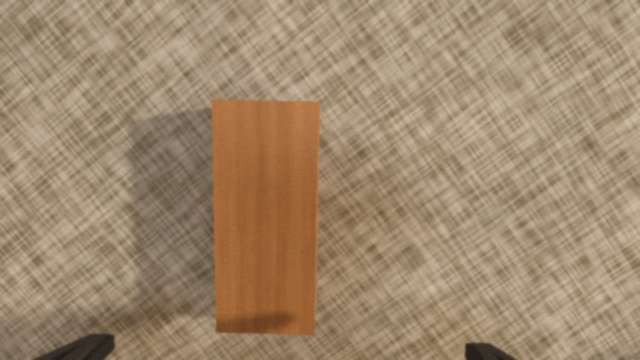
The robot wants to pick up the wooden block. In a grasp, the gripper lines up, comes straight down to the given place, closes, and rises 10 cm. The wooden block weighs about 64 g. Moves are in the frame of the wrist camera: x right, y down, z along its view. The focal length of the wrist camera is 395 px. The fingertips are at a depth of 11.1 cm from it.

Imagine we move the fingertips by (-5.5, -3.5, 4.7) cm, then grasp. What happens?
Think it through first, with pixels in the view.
Open fingertips: (39, 205) and (282, 210)
Their height above the table: 2.1 cm
Way in: a finger hits the wooden block at (283, 211).
Answer: A finger hits the wooden block on the way in.

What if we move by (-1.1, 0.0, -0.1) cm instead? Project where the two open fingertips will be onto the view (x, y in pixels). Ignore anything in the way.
(73, 342) and (425, 351)
